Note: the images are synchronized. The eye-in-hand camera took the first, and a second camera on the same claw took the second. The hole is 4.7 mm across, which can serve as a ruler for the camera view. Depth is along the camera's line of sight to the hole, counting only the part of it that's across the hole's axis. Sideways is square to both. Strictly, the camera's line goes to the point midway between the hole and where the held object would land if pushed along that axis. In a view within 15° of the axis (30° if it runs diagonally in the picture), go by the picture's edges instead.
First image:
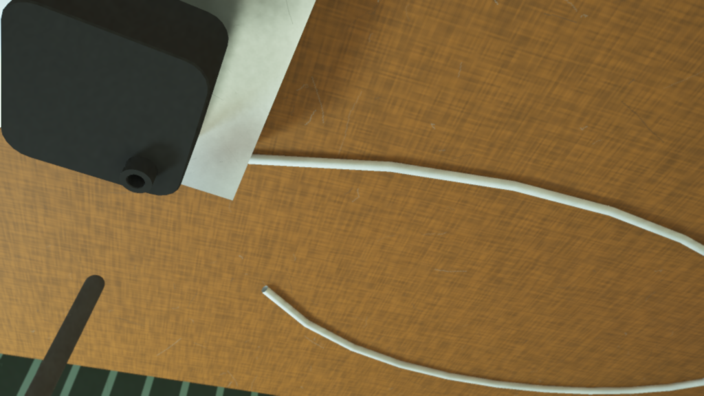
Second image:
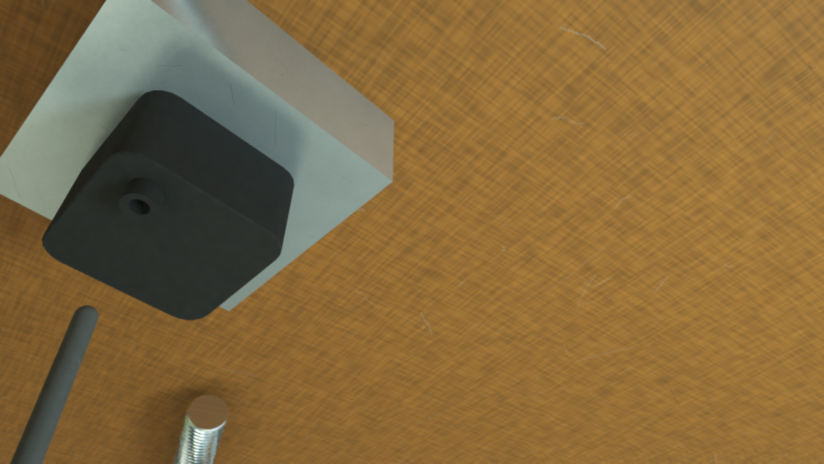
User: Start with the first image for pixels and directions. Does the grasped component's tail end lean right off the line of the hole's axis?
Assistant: No
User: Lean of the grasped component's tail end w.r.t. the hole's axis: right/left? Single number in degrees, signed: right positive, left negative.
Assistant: -2
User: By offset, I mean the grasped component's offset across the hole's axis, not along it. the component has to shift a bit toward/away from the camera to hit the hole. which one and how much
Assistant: toward, 1.8 mm
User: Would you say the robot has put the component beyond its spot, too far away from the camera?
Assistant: Yes
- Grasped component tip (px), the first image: [98, 277]
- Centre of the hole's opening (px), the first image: [135, 181]
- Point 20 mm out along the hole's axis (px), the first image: [110, 236]
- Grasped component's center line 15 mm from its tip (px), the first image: [69, 332]
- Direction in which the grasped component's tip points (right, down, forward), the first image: [0.04, -0.66, 0.75]
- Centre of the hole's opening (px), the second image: [138, 207]
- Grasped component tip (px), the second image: [89, 307]
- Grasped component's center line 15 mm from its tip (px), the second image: [61, 377]
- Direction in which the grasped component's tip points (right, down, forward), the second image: [-0.03, -0.73, 0.69]
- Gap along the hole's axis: 30.8 mm
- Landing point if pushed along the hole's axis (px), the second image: [138, 200]
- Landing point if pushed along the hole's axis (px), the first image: [138, 187]
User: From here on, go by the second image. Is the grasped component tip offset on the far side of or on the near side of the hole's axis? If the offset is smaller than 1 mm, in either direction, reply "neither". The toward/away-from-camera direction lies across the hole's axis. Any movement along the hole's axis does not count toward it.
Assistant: Near side
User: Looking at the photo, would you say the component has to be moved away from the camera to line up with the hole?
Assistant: Yes
